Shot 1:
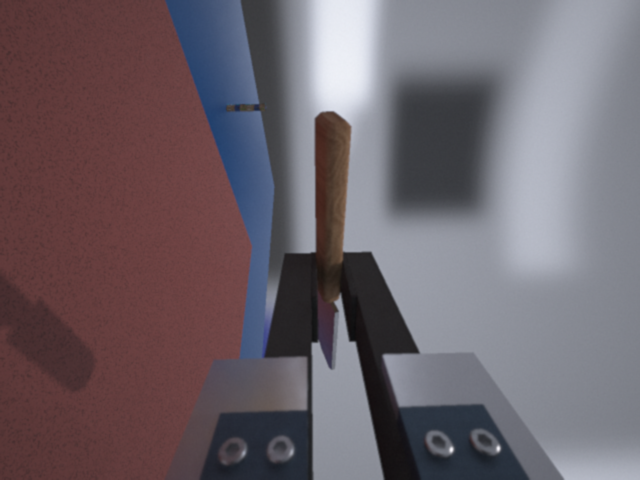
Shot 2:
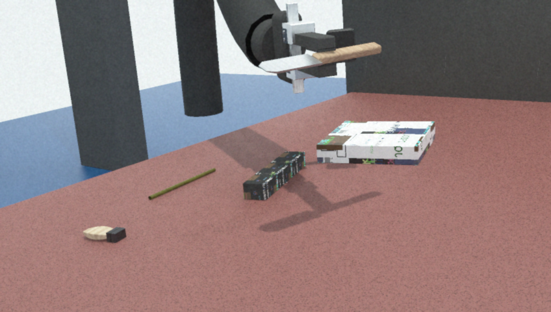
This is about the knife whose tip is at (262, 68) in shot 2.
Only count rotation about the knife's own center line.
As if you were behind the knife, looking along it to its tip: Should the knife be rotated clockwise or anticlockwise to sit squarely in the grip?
clockwise
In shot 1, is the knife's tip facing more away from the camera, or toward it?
away
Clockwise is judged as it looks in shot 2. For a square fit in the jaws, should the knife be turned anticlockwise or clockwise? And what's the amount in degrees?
anticlockwise, 19 degrees
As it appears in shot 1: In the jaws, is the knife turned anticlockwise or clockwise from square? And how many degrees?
anticlockwise, 19 degrees
